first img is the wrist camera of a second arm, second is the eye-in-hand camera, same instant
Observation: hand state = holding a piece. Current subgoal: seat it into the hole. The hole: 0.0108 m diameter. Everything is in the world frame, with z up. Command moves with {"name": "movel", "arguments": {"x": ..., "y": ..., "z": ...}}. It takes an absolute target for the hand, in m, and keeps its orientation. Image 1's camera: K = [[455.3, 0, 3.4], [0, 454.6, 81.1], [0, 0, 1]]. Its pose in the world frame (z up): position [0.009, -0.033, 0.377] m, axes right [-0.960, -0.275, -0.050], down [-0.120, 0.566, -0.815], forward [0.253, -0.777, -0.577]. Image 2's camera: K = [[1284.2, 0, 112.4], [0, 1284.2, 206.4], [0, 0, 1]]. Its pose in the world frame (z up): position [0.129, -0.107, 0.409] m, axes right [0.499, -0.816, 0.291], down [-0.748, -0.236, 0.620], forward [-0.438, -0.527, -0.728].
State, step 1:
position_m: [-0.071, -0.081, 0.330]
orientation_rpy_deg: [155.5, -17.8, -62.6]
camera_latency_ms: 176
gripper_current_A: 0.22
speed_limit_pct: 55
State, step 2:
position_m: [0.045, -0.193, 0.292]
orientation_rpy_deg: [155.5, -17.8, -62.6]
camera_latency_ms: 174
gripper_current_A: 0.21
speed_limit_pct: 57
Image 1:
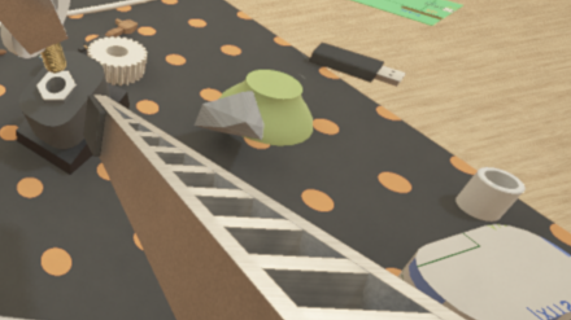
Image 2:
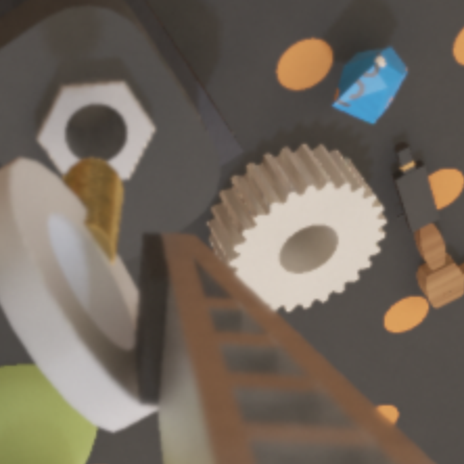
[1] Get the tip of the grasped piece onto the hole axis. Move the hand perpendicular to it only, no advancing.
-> {"name": "movel", "arguments": {"x": 0.049, "y": -0.193, "z": 0.291}}

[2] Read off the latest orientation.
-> [155.5, -17.8, -62.6]

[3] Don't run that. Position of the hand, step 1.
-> [-0.071, -0.081, 0.330]
